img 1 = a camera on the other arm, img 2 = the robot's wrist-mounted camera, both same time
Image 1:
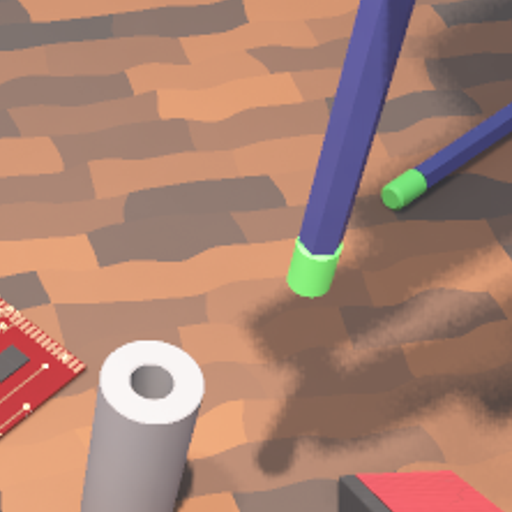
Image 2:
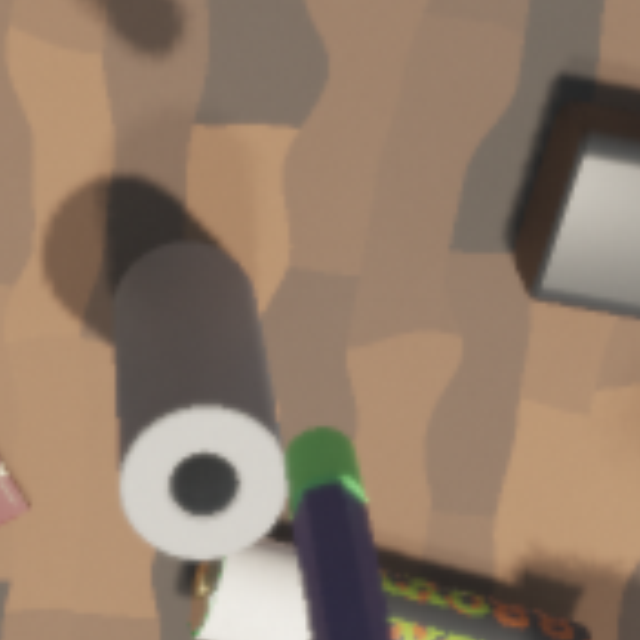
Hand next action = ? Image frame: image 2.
Swing the gripped part's tail end 2° towards the camera, pivoting on its leading end. Move the gripped part 14.2 mm left and 20.4 mm away from the camera. Then guide it straight in.
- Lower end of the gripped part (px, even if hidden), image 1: (308, 284)
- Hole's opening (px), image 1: (152, 380)
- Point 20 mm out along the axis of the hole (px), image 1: (164, 319)
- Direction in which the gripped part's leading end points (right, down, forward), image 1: [0.02, 0.56, 0.83]
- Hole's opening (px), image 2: (203, 486)
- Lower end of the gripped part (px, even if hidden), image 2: (319, 455)
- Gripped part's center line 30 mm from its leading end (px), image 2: (345, 607)
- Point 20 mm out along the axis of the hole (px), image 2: (212, 563)
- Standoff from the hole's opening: 35.7 mm
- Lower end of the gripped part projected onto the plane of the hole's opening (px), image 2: (291, 321)
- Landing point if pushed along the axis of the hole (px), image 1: (269, 396)
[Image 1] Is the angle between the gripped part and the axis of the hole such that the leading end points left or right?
Right
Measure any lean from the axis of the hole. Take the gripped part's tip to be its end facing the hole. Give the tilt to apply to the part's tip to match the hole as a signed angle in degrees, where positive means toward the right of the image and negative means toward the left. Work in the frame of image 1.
-2°
